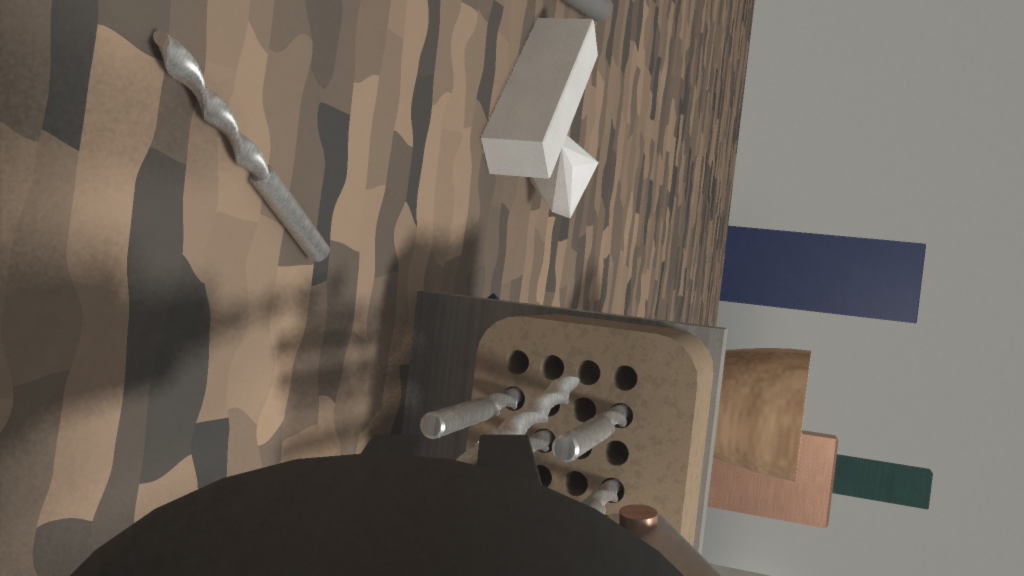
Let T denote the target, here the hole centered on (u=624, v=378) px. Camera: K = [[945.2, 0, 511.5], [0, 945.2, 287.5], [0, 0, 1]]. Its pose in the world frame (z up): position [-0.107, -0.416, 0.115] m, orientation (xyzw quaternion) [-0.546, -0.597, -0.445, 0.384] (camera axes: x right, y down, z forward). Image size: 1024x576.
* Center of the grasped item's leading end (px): [569, 385]
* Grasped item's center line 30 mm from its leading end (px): [520, 426]
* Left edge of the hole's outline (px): [612, 377]
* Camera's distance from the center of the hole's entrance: 23.3 cm
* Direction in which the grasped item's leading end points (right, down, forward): [0.36, -0.16, 0.92]
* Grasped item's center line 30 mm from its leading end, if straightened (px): [528, 399]
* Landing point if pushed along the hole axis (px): [602, 373]
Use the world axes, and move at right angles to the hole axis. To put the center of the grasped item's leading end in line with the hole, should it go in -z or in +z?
+z
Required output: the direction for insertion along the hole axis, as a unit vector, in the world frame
[0.00, 1.00, 0.00]
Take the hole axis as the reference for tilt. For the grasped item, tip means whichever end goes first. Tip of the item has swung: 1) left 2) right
2
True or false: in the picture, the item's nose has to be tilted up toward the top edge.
False
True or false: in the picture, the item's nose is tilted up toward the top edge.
True
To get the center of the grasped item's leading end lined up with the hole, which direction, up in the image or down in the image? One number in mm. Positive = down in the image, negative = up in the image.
1.0
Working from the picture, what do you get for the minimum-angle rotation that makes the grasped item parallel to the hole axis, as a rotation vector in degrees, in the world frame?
[-2, 0, -10]
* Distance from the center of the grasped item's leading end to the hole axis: 5.6 mm
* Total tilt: 10°
